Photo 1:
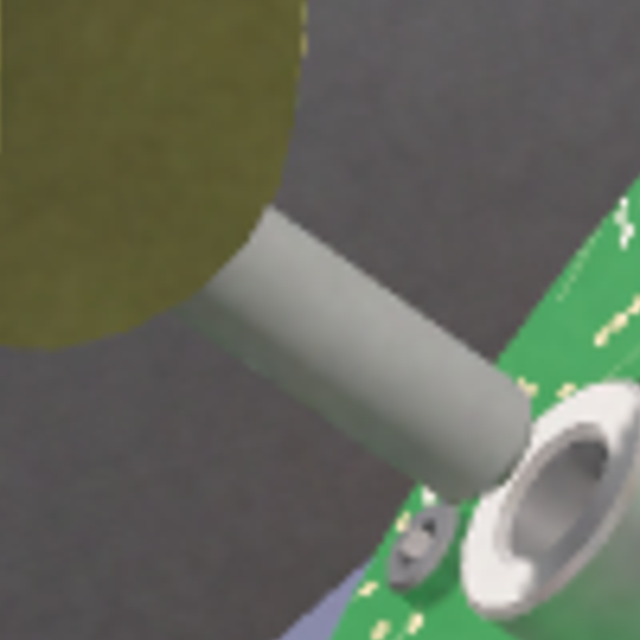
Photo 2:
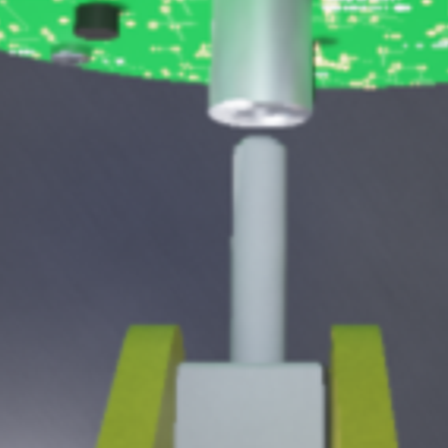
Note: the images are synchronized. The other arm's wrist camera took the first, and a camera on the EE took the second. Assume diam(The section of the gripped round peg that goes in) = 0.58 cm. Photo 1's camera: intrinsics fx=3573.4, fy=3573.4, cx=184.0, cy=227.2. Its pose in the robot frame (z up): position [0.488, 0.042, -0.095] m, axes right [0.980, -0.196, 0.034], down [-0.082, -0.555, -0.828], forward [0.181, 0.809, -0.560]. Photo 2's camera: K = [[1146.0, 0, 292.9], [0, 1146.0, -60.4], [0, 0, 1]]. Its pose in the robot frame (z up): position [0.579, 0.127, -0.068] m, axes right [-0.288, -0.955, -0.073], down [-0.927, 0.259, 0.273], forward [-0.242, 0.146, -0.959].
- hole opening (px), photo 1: (549, 493)
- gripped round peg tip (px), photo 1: (500, 456)
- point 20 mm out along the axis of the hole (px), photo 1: (185, 233)
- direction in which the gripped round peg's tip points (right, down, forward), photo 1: [0.77, 0.54, 0.33]
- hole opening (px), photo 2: (260, 116)
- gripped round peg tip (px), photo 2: (260, 140)
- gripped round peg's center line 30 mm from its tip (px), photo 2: (257, 426)
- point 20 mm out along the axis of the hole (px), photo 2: (257, 297)
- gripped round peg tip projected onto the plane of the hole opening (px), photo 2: (260, 116)
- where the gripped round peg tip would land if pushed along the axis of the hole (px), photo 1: (550, 492)
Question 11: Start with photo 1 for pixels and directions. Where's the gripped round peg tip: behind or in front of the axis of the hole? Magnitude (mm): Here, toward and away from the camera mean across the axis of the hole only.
0 mm
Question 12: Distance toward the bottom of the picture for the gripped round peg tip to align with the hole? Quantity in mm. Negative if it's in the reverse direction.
0
